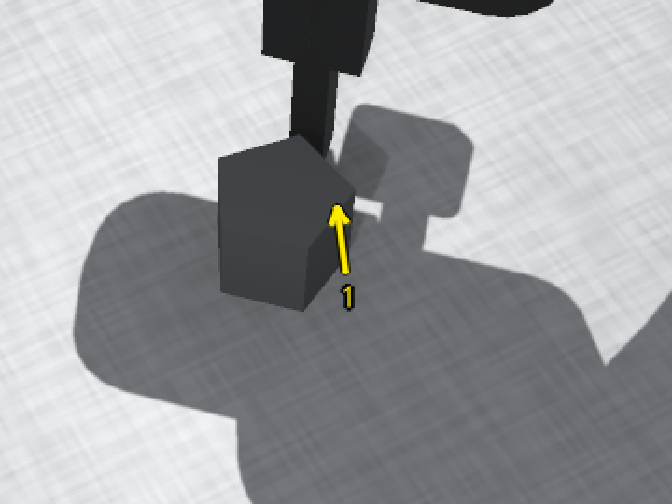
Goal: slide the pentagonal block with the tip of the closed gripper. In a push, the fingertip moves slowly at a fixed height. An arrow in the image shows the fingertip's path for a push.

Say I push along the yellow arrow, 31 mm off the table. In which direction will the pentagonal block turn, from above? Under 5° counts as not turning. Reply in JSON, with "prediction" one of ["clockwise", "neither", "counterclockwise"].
{"prediction": "counterclockwise"}
